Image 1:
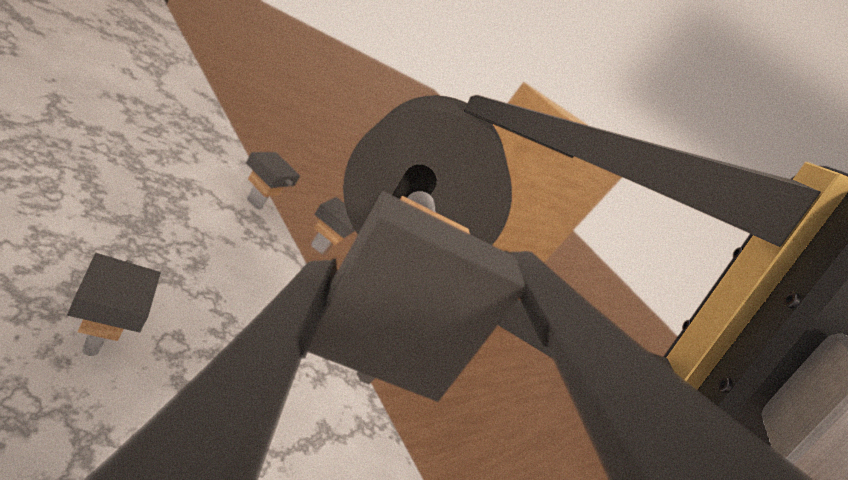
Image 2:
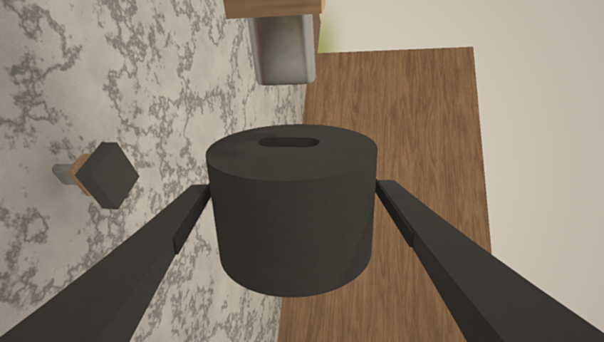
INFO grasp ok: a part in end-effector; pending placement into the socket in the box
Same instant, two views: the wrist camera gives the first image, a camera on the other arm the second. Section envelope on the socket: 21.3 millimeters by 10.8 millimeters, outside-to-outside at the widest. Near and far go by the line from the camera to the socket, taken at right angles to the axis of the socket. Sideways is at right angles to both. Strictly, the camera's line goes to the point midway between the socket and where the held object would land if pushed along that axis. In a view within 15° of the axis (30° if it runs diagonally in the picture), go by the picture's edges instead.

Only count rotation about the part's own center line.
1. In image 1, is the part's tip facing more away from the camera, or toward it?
away

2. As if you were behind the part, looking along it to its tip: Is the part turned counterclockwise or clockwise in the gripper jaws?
clockwise

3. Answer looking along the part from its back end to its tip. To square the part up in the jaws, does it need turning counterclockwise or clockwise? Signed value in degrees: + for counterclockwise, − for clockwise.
31
